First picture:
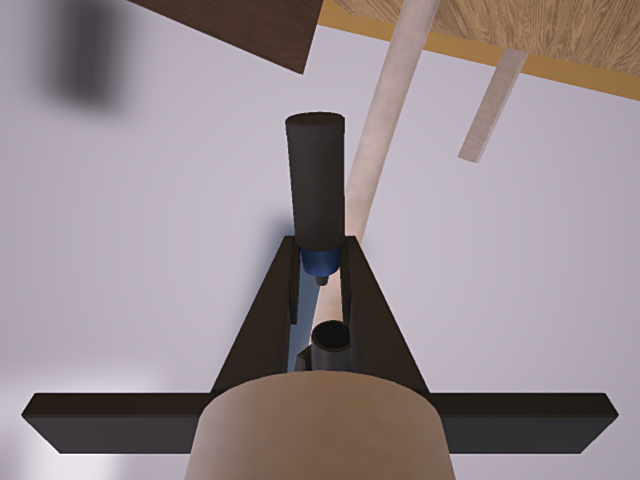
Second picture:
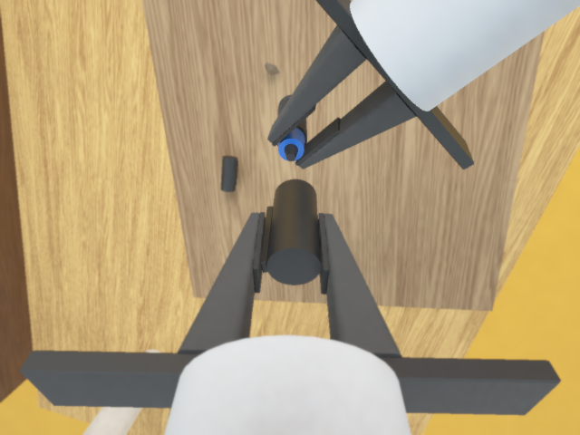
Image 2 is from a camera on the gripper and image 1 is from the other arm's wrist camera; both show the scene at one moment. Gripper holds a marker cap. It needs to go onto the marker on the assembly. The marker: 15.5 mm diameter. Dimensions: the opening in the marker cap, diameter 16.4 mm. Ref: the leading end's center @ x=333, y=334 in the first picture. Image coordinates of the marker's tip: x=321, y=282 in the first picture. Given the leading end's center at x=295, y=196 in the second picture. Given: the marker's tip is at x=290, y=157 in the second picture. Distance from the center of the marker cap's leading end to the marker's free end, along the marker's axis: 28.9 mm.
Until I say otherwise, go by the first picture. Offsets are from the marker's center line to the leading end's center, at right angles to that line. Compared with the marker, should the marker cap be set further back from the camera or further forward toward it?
Further forward
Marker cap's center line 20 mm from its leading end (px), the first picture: x=333, y=367
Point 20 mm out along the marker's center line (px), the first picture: x=323, y=321
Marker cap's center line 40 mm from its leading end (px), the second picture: x=293, y=258
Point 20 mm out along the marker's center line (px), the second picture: x=290, y=179
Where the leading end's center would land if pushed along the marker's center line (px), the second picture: x=295, y=163
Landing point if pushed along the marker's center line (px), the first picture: x=332, y=280
